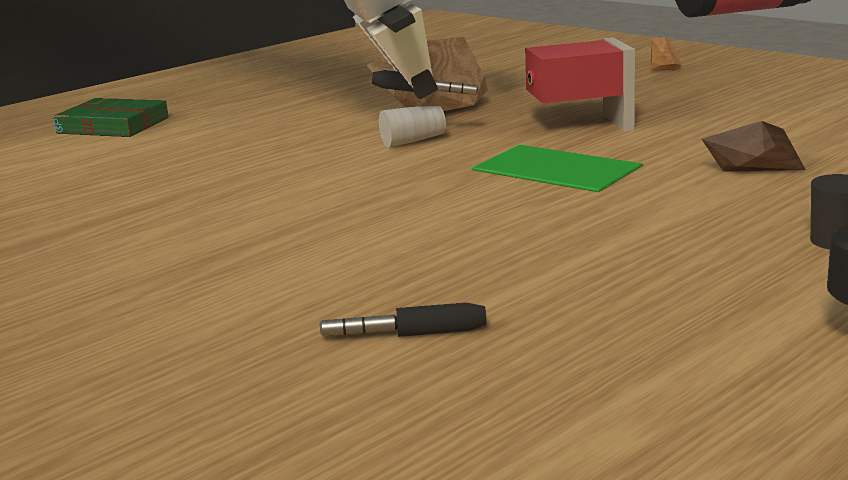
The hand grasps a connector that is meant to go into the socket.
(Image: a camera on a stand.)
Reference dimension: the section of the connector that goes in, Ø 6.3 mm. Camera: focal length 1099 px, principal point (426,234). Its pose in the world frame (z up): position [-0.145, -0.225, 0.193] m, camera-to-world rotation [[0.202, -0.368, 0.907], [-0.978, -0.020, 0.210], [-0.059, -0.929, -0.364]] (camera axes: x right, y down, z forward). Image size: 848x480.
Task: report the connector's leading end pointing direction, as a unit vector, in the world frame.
[0.16, -0.97, -0.17]

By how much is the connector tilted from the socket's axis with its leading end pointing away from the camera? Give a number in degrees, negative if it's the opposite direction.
-10

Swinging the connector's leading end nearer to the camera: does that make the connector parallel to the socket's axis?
No
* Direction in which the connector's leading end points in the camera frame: [0.99, 0.12, 0.00]
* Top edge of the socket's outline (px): (529,72)
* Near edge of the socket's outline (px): (531,77)

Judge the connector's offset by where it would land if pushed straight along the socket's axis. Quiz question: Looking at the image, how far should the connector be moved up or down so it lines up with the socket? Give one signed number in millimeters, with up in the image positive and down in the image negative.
+4.1 mm

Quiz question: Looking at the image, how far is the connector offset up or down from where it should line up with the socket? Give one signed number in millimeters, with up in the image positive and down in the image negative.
-4.1 mm

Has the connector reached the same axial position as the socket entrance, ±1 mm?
No
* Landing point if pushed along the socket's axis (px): (528,84)
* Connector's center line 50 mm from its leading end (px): (396,80)
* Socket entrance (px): (529,78)
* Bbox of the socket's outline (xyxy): [528, 72, 531, 83]

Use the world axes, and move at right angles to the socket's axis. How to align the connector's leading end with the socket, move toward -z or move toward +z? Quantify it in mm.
+z, 4.8 mm
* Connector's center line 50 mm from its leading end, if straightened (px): (397,98)

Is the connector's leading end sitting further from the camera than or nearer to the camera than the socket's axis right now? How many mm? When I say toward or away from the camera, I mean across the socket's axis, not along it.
Unclear from this view: somewhere between 5.0 mm nearer and 6.0 mm further. A closer look or another angle would help.

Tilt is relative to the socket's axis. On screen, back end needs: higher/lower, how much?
Lower, 13°

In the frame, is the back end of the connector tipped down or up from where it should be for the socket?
up
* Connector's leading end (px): (477,90)
